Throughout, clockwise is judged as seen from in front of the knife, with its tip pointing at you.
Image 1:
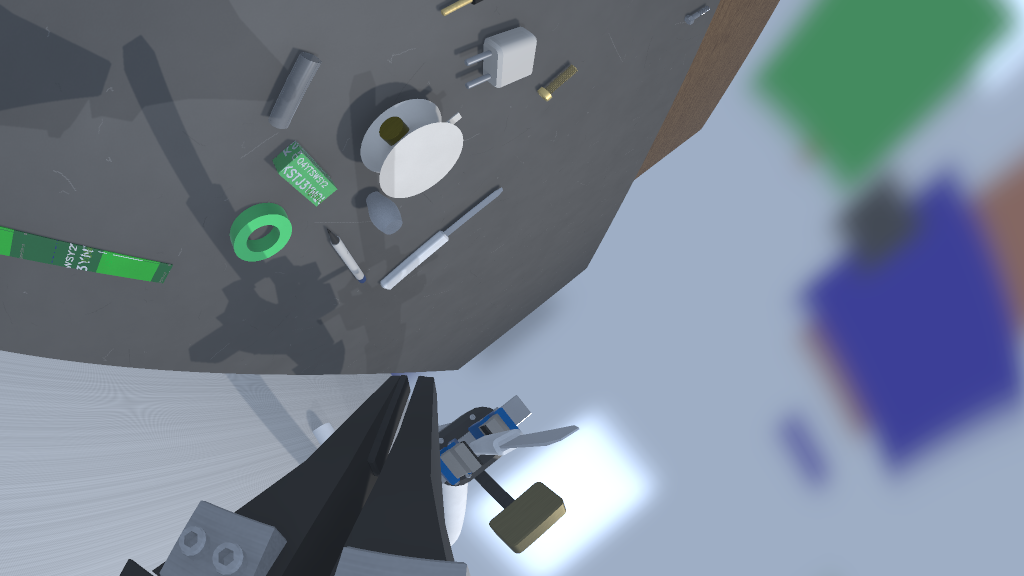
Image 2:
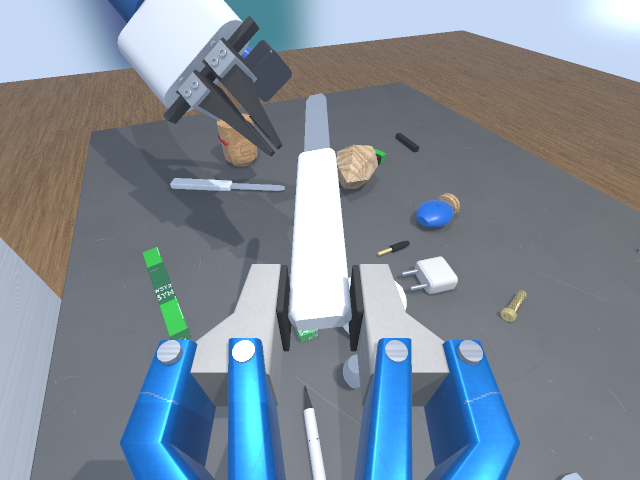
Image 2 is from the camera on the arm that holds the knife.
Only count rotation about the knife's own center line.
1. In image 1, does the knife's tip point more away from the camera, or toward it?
toward
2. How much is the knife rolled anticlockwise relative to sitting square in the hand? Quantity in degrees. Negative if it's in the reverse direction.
-11
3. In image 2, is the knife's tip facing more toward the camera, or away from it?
away
